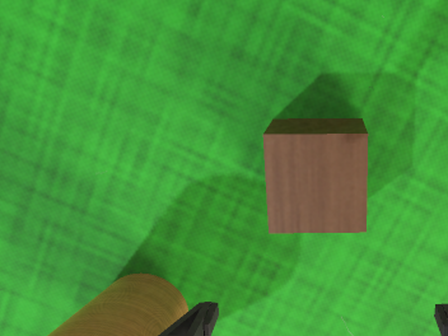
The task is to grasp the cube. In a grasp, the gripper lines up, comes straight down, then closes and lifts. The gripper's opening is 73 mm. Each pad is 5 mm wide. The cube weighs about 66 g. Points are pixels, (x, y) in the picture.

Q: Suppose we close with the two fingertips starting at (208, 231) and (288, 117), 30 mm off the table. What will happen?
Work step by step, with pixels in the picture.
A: Way in: clear.
The fingers overlap it by 18 mm from their tips.
They meet a corner or a slope.
That's too steep for friction to hold.
Answer: It slips out as the fingers close.
